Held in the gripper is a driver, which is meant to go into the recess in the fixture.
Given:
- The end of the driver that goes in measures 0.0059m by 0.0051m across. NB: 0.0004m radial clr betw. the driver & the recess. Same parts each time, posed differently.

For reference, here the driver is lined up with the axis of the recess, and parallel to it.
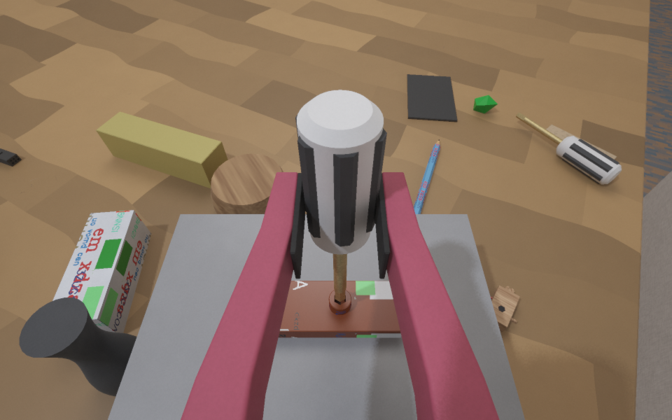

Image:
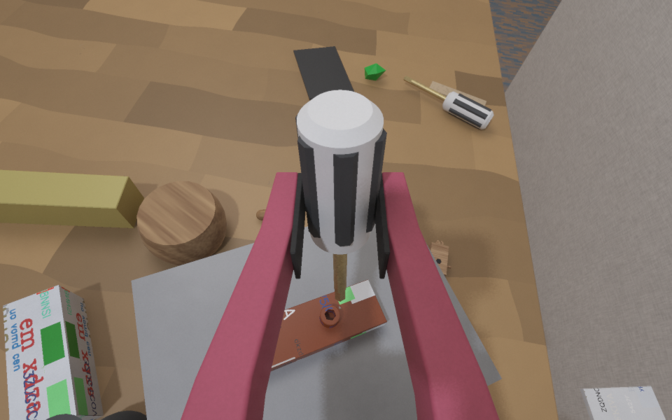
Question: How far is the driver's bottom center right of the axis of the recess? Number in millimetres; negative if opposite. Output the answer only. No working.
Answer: 3

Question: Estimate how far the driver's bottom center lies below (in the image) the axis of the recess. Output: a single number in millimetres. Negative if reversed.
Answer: -2

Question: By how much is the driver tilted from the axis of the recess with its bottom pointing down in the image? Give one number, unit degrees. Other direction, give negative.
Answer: 7

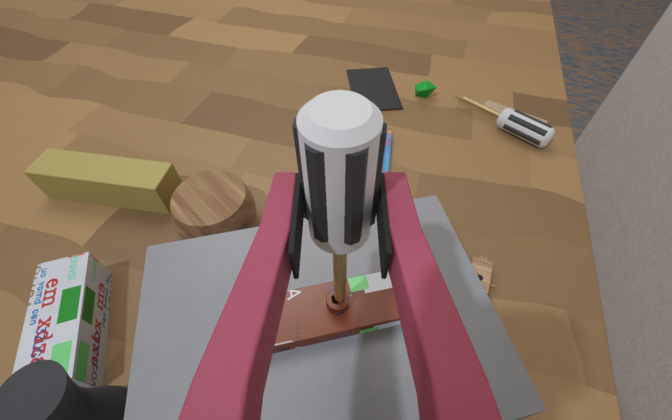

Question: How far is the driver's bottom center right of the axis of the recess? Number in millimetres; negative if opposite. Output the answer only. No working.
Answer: 1

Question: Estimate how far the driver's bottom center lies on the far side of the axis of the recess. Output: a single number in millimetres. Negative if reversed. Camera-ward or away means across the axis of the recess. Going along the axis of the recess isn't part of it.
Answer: 0

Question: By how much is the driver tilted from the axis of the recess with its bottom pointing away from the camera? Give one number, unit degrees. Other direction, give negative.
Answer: 0

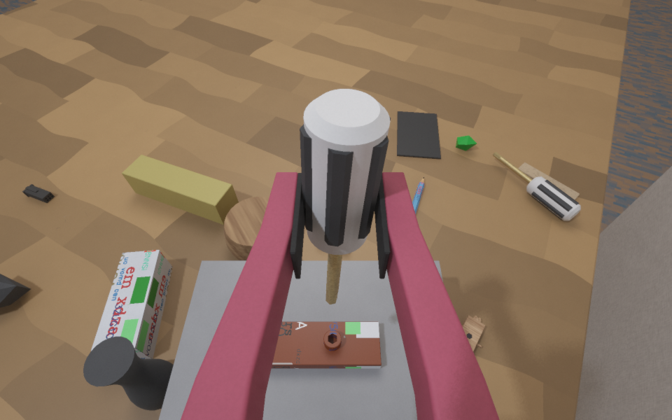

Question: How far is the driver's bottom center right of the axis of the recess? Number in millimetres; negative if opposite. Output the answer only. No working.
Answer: 1

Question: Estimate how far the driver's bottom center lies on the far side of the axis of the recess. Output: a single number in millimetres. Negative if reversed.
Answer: -1

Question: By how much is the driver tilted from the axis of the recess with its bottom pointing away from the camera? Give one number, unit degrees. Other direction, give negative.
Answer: -2

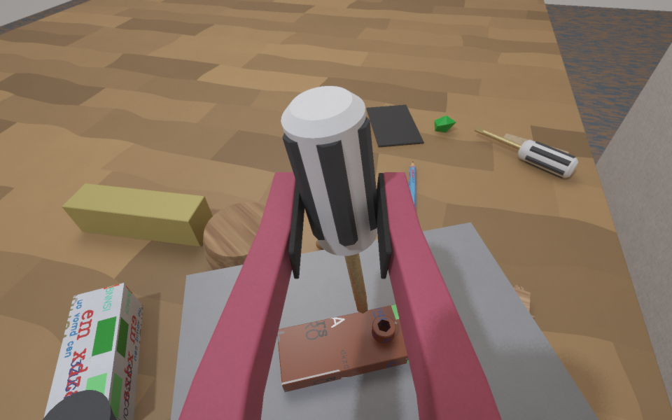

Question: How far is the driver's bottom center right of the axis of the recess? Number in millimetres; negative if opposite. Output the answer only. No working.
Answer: -11

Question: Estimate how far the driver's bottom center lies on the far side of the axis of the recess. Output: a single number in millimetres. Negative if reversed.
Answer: 3

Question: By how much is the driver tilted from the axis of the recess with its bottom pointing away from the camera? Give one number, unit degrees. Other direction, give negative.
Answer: 2

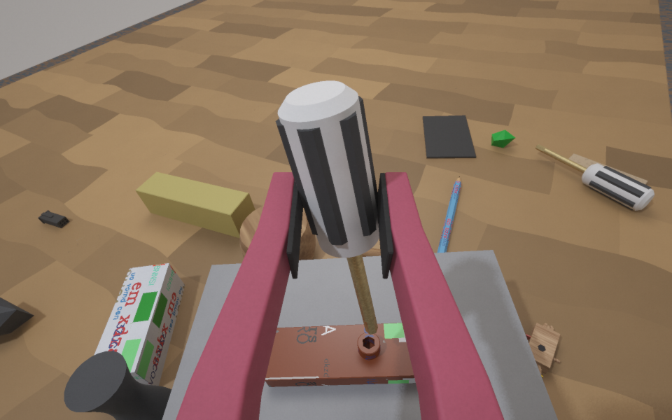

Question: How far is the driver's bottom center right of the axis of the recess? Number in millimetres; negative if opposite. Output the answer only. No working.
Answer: 2

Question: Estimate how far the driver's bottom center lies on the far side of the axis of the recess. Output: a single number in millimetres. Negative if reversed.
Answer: -3

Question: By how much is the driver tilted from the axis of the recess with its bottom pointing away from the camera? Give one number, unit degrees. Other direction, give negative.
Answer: -7

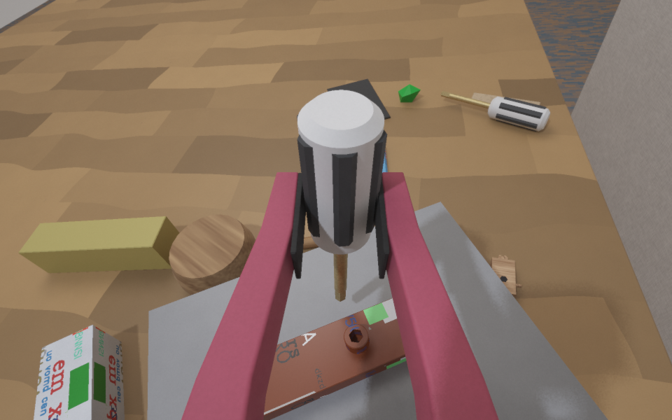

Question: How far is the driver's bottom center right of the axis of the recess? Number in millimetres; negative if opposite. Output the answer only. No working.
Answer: -2

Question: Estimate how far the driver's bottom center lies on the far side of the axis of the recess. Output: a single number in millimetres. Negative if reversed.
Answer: 21

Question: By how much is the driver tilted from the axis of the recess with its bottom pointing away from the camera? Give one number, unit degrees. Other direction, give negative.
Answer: 4
